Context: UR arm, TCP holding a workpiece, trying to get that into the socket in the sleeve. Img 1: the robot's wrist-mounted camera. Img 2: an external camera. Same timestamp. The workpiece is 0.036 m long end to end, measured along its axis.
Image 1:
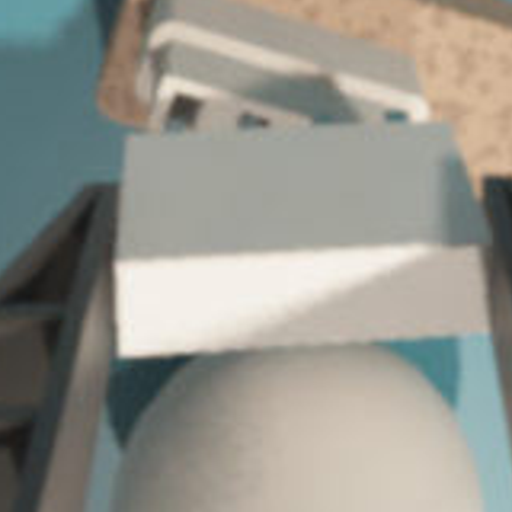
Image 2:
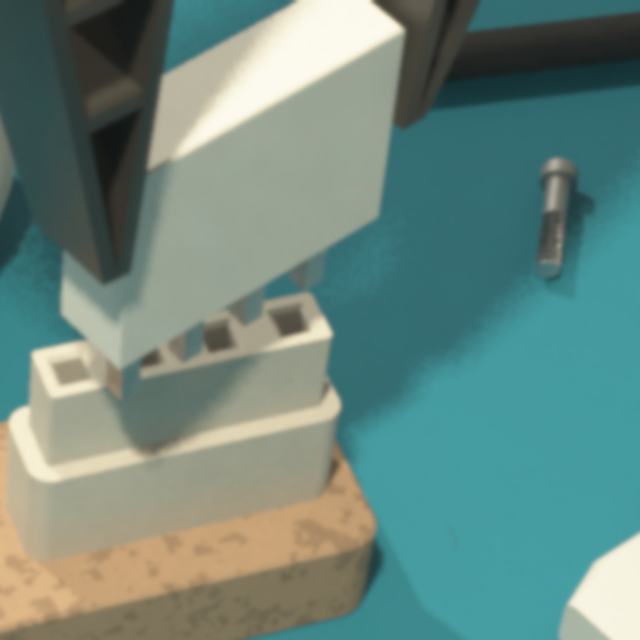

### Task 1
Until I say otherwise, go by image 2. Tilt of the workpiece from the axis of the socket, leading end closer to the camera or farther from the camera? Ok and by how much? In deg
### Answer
farther, 2°

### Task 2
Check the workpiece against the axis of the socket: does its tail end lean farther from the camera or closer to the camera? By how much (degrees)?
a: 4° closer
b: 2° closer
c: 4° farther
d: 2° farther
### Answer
b

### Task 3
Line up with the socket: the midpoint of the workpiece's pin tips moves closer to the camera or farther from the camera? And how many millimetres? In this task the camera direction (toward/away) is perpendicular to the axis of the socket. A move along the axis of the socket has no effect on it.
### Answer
farther, 3.1 mm

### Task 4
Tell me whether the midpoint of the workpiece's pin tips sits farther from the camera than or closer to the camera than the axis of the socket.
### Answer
closer

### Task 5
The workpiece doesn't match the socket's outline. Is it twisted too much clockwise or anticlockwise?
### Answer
anticlockwise
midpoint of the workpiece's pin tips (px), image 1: (285, 125)
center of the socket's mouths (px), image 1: (285, 140)
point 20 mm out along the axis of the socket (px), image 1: (289, 228)
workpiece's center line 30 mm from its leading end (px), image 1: (303, 265)
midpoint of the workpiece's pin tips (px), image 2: (215, 332)
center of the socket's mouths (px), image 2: (182, 344)
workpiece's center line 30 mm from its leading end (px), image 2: (234, 122)
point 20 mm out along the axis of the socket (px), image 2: (196, 206)
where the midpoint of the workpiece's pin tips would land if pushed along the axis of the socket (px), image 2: (211, 369)
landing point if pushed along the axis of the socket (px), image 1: (284, 103)

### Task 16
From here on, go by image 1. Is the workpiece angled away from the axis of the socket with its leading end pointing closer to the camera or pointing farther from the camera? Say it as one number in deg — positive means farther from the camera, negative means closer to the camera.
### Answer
1

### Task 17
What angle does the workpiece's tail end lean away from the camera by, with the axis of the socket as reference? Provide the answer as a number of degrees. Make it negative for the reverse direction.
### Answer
-1

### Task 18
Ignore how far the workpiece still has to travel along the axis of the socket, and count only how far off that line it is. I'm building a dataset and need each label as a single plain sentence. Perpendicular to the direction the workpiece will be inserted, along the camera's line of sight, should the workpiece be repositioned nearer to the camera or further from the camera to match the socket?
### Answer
It should be repositioned further from the camera.

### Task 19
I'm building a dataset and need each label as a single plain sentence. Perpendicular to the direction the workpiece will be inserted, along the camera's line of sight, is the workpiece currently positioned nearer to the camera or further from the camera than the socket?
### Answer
It is positioned nearer to the camera.
